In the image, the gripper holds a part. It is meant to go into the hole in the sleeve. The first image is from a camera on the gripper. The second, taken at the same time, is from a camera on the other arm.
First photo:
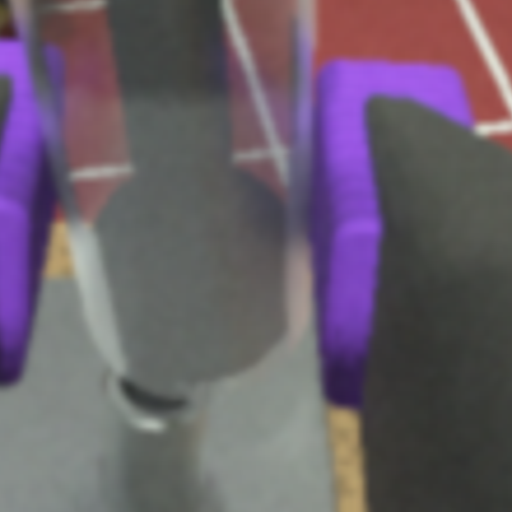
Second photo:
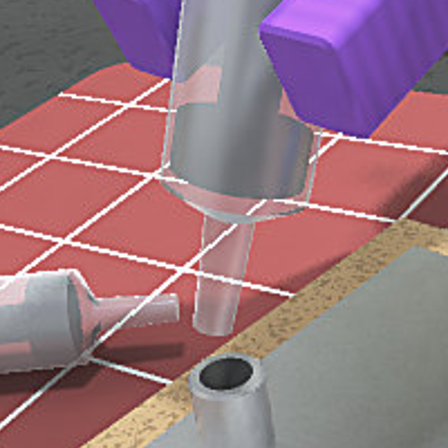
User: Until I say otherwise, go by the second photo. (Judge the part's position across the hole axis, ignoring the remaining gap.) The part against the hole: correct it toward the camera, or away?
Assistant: toward the camera
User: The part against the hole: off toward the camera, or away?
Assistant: away
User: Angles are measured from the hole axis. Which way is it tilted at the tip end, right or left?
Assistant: left
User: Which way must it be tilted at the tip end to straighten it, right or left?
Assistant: right
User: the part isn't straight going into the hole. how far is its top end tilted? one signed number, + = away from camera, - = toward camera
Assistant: +7.4°
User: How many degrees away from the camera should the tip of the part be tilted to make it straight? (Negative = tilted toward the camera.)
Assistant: 7.4°
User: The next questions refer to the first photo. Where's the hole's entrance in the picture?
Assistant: x=157, y=383
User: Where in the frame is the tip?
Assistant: x=207, y=379
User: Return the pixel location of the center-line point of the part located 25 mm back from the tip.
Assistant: x=192, y=248
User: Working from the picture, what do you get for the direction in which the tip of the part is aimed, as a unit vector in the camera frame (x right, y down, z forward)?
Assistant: [0.07, 0.50, 0.86]
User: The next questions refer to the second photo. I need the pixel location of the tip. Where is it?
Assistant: x=212, y=327
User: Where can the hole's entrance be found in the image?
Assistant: x=225, y=373
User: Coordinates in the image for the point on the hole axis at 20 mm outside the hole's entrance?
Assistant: x=198, y=221
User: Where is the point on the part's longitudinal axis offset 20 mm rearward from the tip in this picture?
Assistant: x=239, y=162
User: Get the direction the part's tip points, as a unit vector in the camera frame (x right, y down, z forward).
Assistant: [-0.17, 0.88, 0.45]
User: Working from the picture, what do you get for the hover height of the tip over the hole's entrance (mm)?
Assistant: 3.6
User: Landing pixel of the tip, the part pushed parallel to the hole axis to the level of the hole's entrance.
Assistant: x=217, y=352
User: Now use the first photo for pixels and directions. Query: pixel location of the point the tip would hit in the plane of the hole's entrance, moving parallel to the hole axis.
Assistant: x=205, y=407
